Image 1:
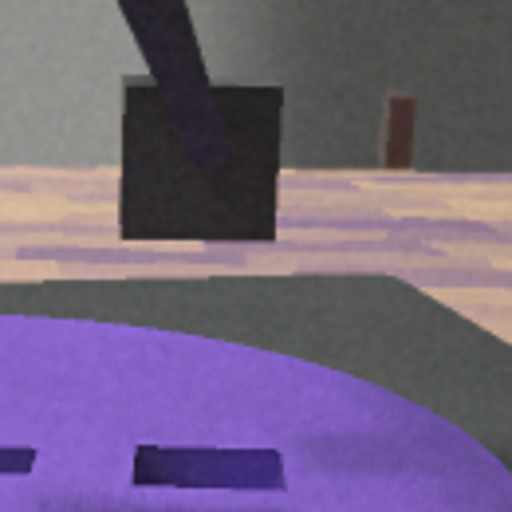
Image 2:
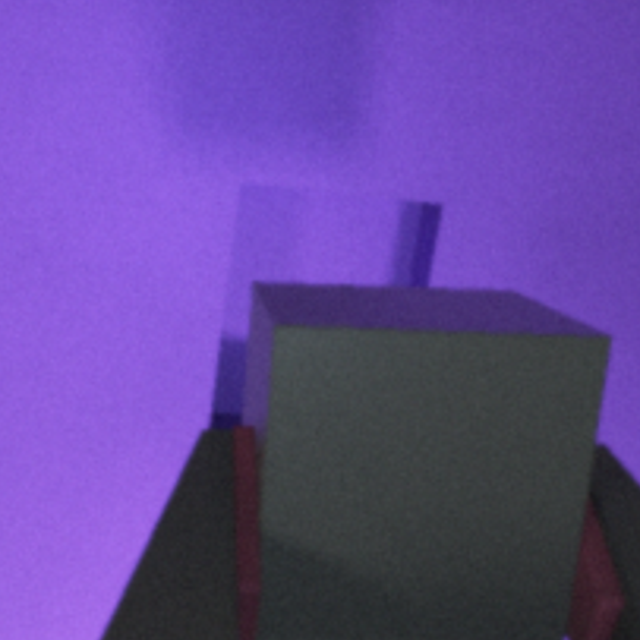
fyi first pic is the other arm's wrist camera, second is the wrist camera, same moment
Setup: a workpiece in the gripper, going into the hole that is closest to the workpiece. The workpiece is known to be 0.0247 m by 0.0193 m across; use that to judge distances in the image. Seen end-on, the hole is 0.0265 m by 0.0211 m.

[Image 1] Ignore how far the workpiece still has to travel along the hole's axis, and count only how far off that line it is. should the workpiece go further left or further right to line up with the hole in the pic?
further right
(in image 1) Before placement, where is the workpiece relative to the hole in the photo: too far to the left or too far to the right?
It's too far to the left.
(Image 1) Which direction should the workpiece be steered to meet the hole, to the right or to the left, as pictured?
It should be steered to the right.
